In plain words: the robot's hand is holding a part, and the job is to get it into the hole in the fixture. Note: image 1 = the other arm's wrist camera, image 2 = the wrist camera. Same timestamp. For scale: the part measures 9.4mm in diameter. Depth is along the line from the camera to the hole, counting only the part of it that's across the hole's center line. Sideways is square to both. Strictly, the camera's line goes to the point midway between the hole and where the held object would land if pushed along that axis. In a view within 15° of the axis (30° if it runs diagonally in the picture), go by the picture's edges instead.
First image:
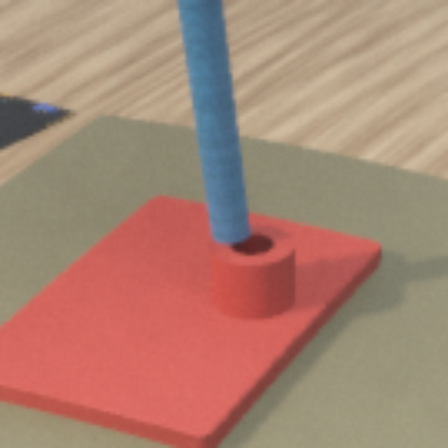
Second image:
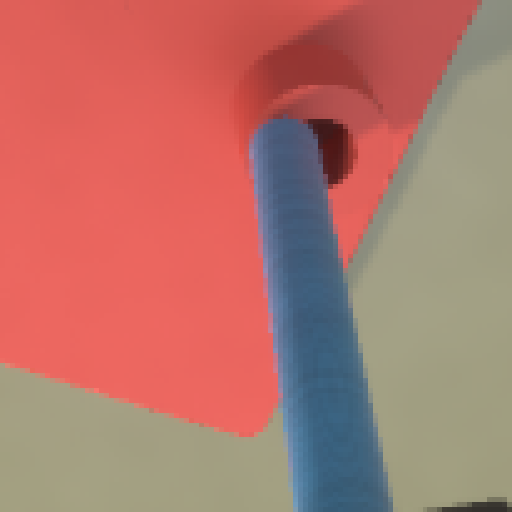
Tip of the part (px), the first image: (231, 233)
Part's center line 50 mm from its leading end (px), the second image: (315, 339)

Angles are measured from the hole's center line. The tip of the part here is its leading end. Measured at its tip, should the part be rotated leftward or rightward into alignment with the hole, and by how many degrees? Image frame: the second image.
Leftward, 4°
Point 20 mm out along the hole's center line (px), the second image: (342, 216)
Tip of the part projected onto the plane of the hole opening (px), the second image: (281, 143)
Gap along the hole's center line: 2 mm
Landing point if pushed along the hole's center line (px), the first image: (231, 240)
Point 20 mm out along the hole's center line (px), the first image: (250, 175)

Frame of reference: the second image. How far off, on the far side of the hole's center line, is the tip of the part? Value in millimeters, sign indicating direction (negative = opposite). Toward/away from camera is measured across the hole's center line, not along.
-4

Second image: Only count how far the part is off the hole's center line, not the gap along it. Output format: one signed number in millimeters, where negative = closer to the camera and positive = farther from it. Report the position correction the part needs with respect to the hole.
4
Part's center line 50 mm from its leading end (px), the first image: (207, 55)
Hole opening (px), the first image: (252, 244)
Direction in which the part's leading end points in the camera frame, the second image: [-0.02, -0.50, 0.86]
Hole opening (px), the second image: (318, 154)
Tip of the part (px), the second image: (283, 149)

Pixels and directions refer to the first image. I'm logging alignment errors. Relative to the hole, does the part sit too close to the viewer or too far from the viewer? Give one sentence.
It sits too far from the viewer.

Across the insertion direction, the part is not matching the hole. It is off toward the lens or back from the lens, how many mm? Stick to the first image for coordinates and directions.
Back from the lens, 2 mm.
